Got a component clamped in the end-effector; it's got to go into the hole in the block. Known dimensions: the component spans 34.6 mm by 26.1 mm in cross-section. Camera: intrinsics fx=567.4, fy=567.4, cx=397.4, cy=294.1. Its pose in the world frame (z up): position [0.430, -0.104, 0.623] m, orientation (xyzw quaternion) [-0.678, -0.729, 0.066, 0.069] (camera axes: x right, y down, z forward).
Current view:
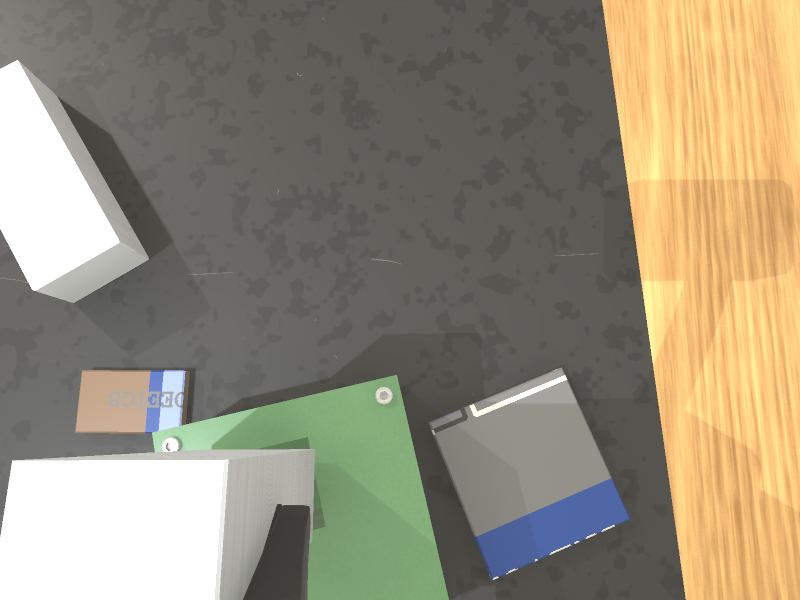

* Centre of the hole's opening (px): x=259, y=495
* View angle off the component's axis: 15°
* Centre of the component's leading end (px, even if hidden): x=256, y=494

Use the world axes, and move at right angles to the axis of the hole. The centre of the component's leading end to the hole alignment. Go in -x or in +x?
+x

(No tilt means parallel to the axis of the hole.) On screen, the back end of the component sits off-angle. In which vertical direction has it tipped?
Up

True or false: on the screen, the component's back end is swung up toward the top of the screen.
True
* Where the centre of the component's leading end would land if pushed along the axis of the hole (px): x=260, y=491
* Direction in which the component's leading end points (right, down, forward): [0.02, 0.24, 0.97]
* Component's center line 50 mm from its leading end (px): x=196, y=516

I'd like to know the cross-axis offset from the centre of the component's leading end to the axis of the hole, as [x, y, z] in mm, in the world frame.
[1.0, -0.1, 0.0]
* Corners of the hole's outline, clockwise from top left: x=194, y=464, x=307, y=437, x=325, y=526, x=209, y=555

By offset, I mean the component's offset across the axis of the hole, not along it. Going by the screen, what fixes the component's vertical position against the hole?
Bring it lower

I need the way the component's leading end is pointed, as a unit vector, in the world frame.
[0.05, 0.03, -1.00]
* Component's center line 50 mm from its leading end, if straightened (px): x=202, y=530

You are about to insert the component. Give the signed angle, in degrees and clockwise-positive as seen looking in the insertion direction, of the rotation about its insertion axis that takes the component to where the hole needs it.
-13°

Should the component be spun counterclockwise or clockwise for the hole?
Counterclockwise
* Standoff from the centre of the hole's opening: 4.6 mm
